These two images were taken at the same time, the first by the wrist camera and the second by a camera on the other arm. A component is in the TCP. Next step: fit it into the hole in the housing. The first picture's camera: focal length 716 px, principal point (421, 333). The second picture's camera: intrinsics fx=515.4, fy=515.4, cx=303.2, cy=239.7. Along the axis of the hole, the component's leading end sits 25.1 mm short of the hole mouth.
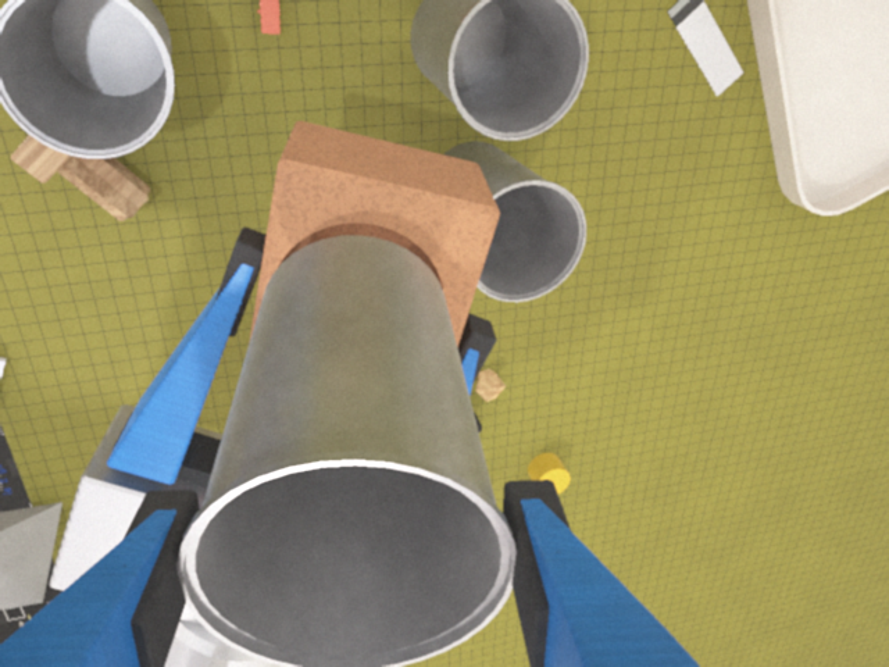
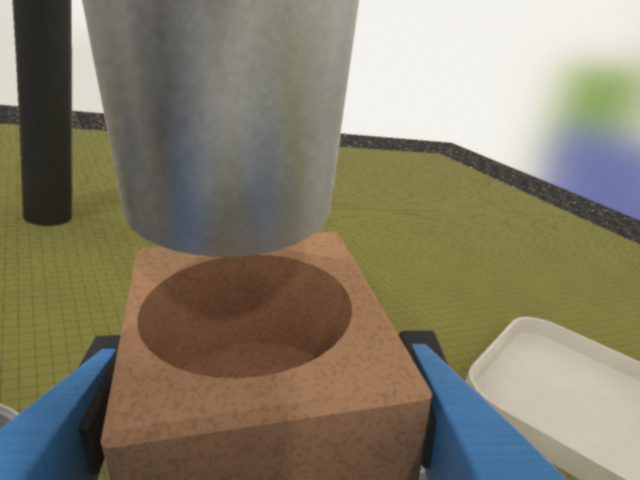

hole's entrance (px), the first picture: (358, 305)
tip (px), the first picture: (355, 317)
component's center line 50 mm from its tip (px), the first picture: (352, 450)
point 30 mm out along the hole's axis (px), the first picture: (355, 356)
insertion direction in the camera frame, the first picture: [-0.06, -0.49, 0.87]
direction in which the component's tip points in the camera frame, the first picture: [-0.07, -0.58, 0.82]
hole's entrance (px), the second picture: (246, 305)
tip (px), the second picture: (229, 199)
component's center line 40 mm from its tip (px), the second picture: (225, 24)
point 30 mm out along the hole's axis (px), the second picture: (240, 194)
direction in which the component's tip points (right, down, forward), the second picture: [-0.06, 0.84, 0.53]
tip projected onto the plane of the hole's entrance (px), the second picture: (235, 287)
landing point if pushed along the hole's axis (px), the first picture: (357, 278)
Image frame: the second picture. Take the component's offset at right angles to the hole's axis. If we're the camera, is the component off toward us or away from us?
away from us
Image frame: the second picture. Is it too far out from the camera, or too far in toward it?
Too far out from the camera, 8.7 mm.
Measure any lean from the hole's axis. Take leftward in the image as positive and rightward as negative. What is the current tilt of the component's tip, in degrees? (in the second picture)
2°
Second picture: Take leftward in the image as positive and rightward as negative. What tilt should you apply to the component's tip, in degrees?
-2°
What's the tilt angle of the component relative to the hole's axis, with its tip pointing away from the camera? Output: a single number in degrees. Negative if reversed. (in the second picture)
6
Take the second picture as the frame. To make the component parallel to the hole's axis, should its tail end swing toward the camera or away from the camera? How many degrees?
away, 6°
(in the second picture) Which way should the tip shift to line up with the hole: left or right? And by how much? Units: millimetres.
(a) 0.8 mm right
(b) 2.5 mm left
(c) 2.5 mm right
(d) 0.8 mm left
c
